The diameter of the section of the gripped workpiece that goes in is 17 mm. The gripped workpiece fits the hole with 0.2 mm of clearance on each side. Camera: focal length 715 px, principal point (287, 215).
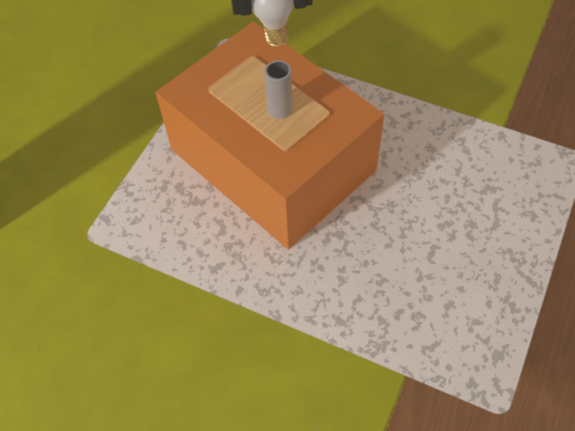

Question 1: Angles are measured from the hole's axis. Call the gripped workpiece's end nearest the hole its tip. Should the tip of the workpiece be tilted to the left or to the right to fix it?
The tip should be tilted to the left.
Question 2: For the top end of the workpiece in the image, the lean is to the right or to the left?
left
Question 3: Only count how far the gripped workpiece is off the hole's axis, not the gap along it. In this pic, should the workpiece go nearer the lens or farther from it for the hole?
Farther
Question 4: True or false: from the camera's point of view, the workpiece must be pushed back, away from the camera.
True
